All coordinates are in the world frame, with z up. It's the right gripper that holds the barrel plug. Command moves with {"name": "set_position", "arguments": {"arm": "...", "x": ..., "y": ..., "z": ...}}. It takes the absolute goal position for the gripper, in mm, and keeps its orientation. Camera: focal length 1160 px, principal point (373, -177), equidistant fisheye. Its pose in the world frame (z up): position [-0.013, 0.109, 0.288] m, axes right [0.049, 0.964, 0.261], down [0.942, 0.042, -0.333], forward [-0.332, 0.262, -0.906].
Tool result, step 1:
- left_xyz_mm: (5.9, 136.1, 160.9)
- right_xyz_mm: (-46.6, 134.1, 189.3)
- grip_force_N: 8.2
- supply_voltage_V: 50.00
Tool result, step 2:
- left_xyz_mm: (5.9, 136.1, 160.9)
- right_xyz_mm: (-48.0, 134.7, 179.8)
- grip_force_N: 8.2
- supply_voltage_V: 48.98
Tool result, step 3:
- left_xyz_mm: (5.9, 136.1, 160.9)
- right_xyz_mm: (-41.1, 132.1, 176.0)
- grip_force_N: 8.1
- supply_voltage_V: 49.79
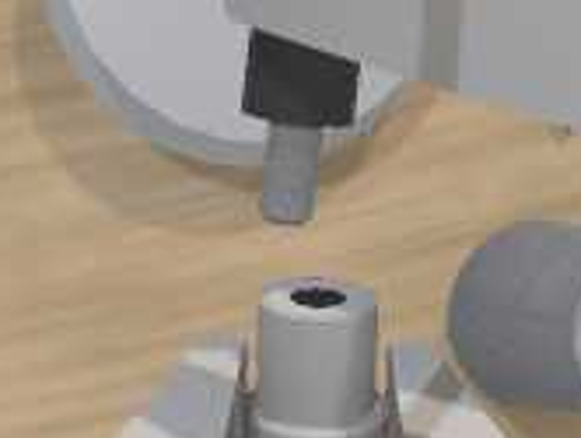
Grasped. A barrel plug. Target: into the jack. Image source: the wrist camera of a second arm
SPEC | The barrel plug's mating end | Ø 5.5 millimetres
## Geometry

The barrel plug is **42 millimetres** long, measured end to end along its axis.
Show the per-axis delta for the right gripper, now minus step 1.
(5.5, -2.0, -13.3)
